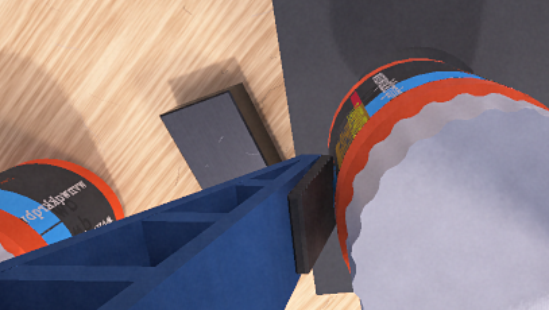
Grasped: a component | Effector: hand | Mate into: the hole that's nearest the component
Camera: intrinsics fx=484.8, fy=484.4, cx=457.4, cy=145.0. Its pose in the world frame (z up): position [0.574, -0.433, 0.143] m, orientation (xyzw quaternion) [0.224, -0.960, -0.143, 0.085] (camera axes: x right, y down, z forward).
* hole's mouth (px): (420, 117)
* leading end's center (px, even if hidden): (416, 144)
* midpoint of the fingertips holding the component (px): (463, 189)
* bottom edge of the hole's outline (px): (421, 181)
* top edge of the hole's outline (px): (418, 46)
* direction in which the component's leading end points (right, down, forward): [-0.28, -0.26, 0.92]
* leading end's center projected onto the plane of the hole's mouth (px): (414, 110)
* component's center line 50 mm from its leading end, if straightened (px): (422, 249)

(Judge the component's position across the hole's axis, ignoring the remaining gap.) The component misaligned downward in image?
No

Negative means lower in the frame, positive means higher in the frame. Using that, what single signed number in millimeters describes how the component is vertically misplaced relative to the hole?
+2 mm

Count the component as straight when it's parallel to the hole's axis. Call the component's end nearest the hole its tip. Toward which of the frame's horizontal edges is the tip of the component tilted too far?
Toward the bottom edge

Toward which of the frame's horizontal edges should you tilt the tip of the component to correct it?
Toward the top edge

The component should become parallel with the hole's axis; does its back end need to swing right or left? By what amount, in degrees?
left, 11 degrees

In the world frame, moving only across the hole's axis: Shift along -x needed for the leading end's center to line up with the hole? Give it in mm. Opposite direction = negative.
2

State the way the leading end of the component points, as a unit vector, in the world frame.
[0.14, 0.12, -0.98]

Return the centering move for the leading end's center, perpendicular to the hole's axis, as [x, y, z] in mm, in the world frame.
[-2.4, 1.1, 0.0]

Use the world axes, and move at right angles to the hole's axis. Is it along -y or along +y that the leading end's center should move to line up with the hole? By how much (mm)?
+y, 1 mm
